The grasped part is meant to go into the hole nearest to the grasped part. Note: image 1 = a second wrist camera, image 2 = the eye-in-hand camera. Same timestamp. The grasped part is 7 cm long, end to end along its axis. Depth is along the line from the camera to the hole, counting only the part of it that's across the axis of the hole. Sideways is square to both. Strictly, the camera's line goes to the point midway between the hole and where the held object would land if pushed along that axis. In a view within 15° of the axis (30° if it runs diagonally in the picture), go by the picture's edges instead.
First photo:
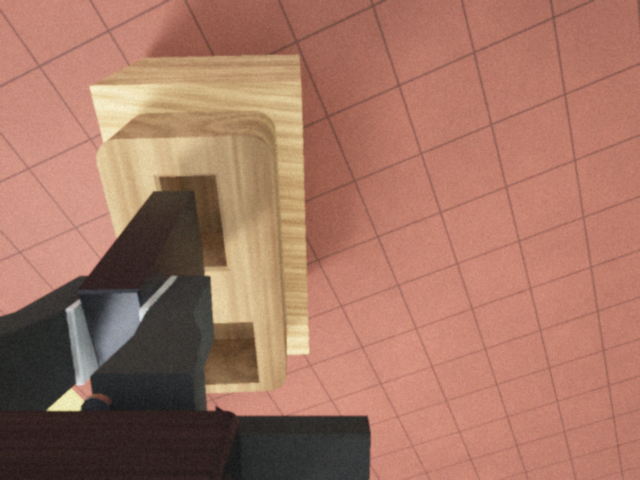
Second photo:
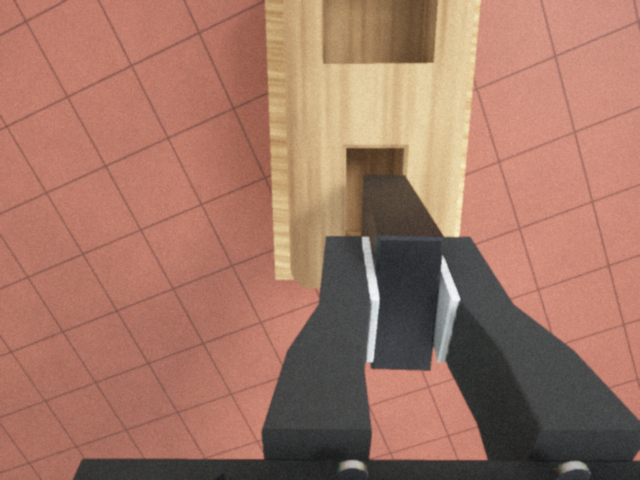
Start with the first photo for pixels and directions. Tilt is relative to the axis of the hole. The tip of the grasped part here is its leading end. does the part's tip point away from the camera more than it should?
yes

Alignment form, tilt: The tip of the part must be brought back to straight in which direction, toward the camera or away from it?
The tip must be brought back 2° toward the camera.

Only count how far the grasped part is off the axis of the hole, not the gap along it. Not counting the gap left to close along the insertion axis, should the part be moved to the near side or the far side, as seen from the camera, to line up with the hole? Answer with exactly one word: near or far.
far

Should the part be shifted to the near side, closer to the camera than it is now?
No

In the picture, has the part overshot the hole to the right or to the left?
It has overshot to the left.
